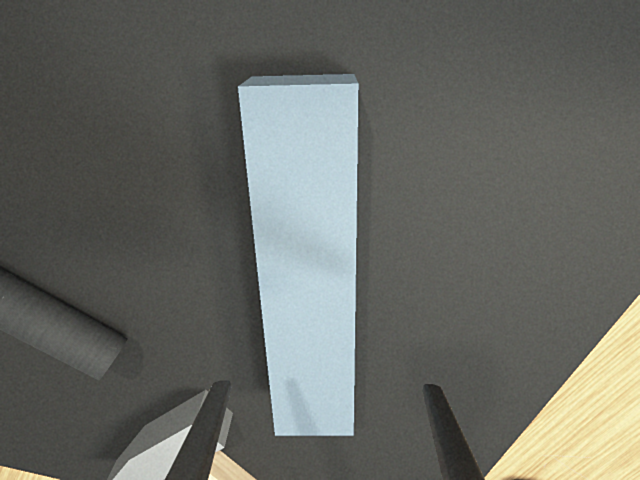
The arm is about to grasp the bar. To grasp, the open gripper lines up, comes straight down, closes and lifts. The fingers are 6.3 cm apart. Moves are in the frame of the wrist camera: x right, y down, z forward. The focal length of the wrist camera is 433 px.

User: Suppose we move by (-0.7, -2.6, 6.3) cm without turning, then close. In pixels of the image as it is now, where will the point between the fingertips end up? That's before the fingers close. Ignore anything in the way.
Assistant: (309, 285)

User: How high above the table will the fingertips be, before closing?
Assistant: 2.0 cm

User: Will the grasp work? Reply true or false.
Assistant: true

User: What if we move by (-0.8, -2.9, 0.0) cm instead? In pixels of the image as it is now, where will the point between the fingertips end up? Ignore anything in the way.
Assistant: (301, 299)

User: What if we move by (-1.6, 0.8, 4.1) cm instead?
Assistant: (286, 373)

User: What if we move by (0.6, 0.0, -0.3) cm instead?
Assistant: (344, 389)

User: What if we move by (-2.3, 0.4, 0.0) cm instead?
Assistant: (256, 398)

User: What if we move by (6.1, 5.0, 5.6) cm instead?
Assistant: (459, 453)

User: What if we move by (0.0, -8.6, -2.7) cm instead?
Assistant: (328, 96)

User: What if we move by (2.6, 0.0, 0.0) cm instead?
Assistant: (406, 386)
